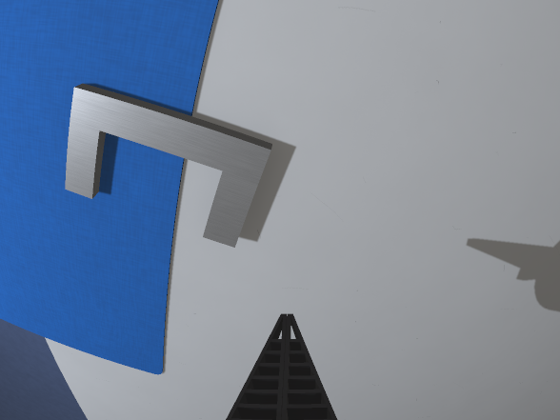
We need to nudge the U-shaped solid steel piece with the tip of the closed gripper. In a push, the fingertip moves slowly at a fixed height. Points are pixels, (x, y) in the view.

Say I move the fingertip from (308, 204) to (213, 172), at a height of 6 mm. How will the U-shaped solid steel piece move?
It slides along with almost no turn.
